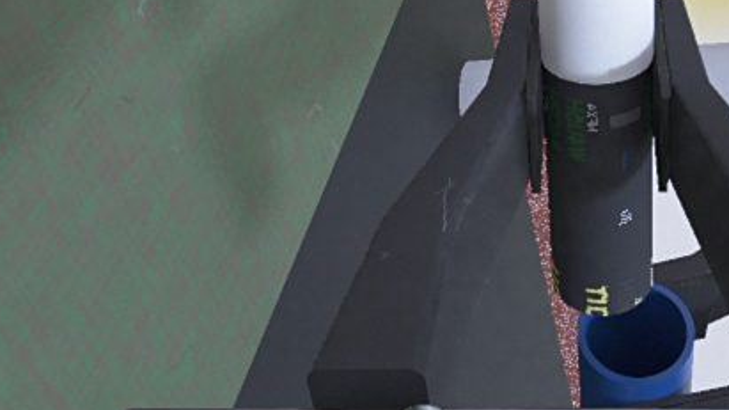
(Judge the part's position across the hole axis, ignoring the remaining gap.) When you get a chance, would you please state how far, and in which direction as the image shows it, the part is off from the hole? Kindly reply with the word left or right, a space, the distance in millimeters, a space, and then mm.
left 6 mm
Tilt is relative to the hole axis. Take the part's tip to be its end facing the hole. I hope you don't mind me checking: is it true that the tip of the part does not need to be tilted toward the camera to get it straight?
Yes
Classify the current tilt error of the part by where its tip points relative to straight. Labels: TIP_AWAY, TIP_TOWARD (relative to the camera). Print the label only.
TIP_TOWARD
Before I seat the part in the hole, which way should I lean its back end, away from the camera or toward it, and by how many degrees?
Toward the camera, by 8 degrees.
